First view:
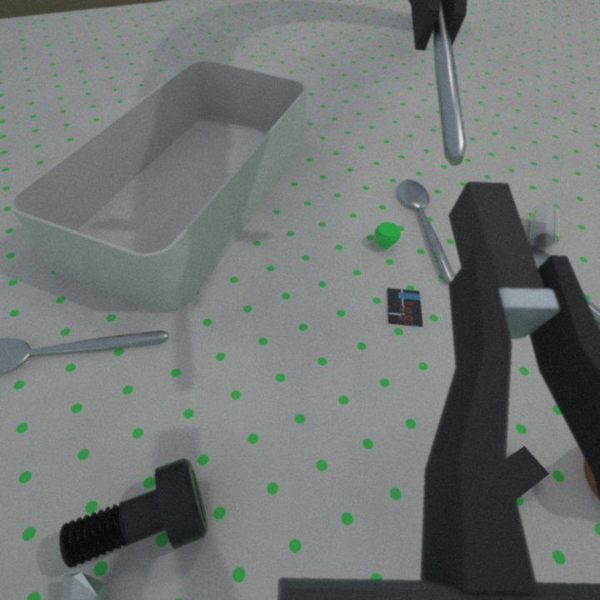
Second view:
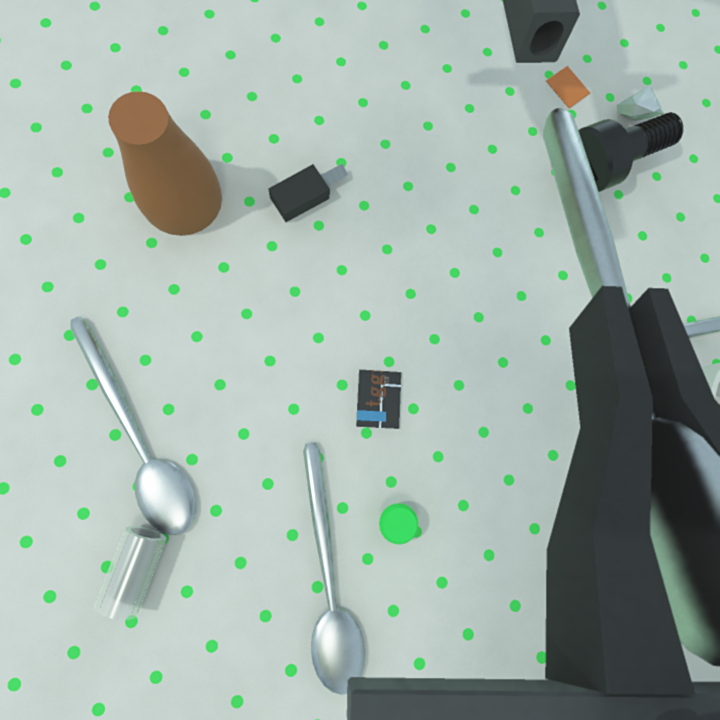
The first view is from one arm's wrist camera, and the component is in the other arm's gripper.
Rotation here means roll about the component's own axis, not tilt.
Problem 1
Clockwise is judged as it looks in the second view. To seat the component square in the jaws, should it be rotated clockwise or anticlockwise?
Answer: anticlockwise

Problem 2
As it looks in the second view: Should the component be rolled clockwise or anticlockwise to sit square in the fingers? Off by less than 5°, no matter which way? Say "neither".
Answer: anticlockwise

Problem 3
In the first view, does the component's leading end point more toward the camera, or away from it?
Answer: toward
